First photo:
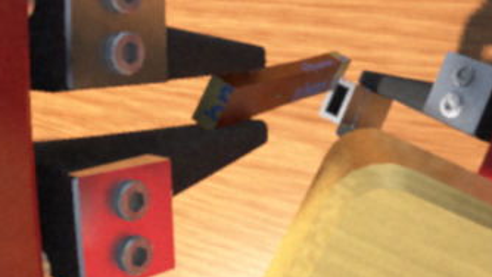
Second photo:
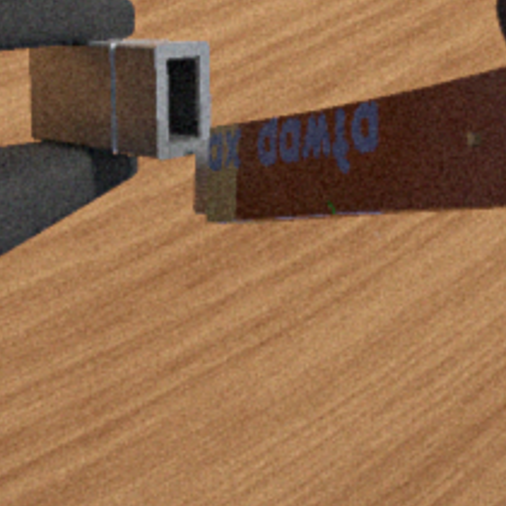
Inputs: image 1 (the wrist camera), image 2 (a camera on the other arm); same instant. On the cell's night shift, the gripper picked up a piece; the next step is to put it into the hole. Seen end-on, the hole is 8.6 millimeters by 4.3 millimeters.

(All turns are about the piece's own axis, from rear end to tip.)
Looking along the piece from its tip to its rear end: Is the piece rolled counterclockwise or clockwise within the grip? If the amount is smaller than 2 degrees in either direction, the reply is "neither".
Counterclockwise
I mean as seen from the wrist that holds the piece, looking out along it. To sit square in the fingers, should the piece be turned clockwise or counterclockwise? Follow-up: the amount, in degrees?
31 degrees counterclockwise
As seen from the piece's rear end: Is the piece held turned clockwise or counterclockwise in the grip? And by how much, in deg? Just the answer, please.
31 degrees clockwise
